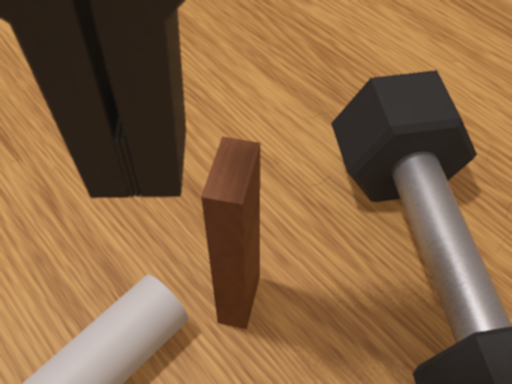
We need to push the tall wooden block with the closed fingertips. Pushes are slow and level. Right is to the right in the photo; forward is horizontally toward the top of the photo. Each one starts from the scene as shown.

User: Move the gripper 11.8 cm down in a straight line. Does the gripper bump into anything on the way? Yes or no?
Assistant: No

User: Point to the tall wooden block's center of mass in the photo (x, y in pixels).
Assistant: (236, 245)

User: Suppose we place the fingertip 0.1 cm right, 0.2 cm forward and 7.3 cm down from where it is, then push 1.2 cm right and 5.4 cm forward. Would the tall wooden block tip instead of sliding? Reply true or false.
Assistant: true
